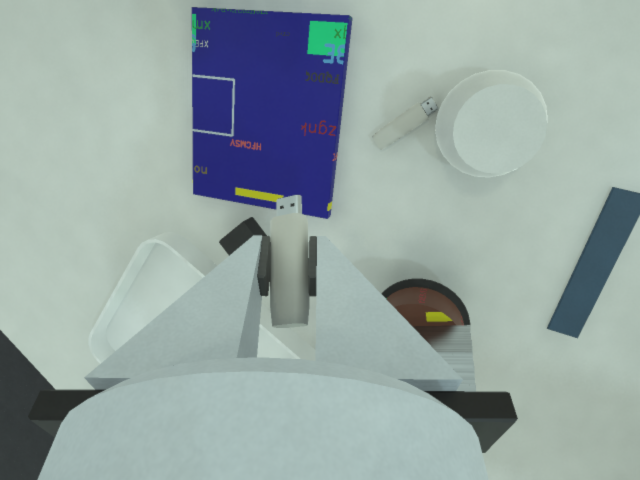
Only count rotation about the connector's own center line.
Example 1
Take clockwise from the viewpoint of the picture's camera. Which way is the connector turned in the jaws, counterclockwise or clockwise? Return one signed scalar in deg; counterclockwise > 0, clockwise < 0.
23.1
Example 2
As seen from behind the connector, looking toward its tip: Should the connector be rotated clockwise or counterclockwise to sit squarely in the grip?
Clockwise
